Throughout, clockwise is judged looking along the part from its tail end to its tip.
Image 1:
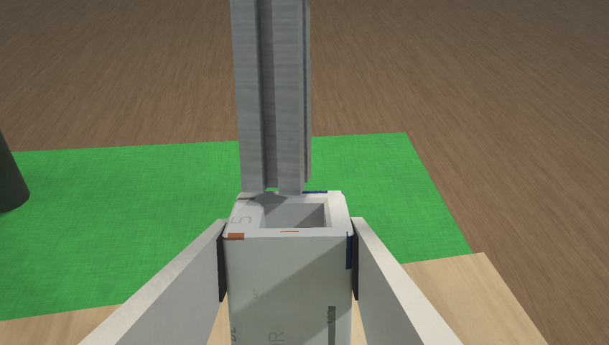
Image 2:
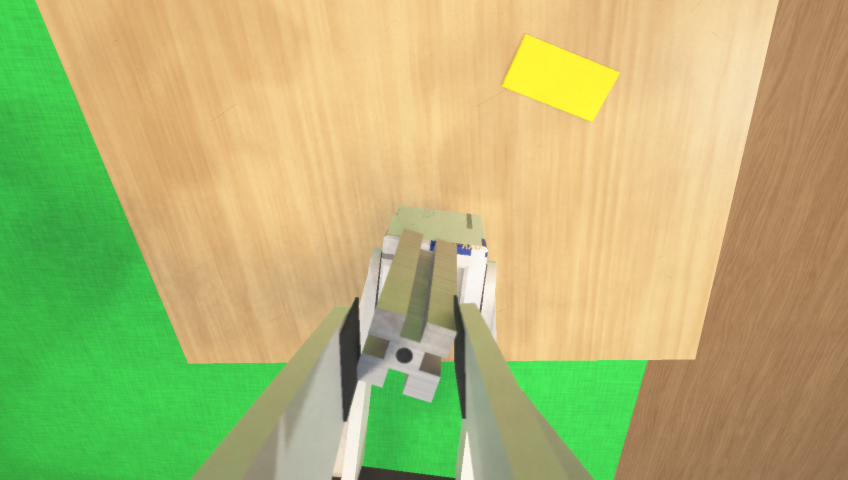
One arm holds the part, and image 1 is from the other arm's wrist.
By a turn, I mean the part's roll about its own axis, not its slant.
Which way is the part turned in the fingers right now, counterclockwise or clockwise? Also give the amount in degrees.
clockwise, 19°
